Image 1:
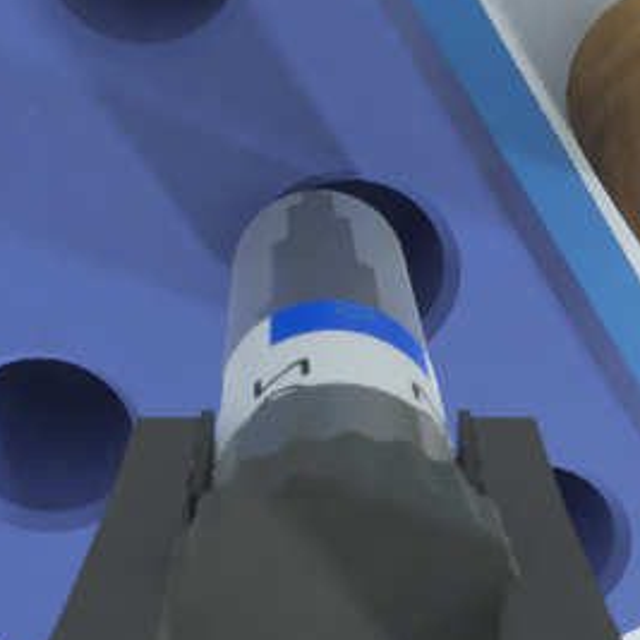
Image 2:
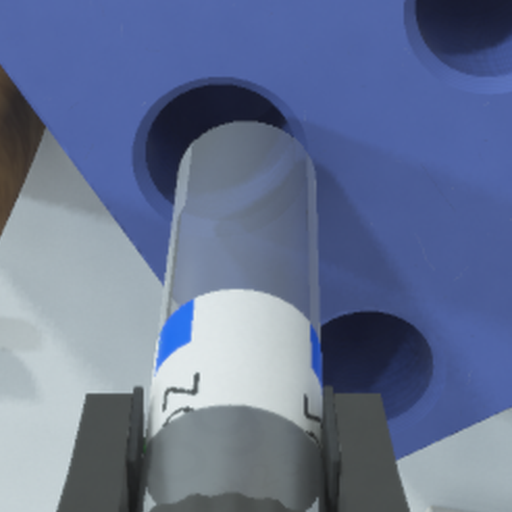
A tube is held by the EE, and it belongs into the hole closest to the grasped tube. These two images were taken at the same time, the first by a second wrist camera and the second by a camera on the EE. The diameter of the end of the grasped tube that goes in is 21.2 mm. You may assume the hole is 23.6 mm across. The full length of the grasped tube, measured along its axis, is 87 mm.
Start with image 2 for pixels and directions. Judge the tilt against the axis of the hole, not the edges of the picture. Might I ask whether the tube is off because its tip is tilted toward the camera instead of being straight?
Yes

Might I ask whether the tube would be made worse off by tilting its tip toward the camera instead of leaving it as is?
Yes

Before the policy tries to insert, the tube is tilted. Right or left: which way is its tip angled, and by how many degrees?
Right, 2 degrees

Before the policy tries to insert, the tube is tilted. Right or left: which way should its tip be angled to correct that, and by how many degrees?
Left, 2 degrees

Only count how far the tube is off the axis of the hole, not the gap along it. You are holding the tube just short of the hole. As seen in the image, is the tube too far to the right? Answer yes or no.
Yes

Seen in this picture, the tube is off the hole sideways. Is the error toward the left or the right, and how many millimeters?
Toward the right, 4.1 mm

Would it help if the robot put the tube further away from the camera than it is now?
No

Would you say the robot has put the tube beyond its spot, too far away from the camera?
Yes

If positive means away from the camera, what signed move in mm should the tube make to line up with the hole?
-1.6 mm
